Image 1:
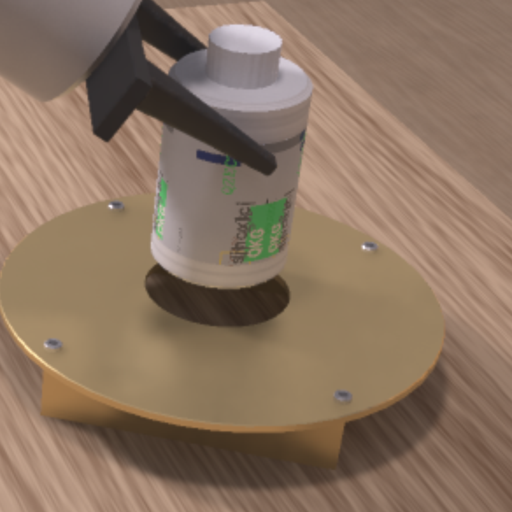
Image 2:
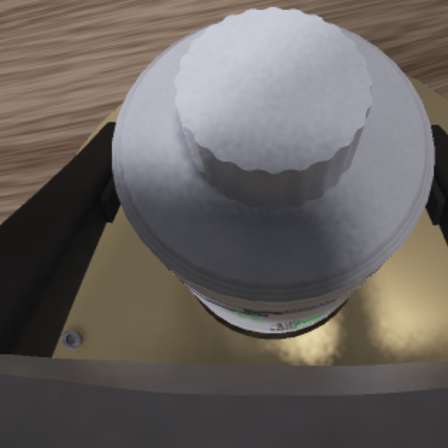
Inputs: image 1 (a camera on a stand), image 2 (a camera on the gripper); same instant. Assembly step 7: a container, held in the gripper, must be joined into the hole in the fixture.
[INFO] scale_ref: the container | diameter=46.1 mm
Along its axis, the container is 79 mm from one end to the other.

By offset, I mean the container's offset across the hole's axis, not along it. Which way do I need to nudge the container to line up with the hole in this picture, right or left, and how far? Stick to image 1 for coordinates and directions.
Right, 1 mm
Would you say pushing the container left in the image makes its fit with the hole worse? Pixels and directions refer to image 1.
Yes
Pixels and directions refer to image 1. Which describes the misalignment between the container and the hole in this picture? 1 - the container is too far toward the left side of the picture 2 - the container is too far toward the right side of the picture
1
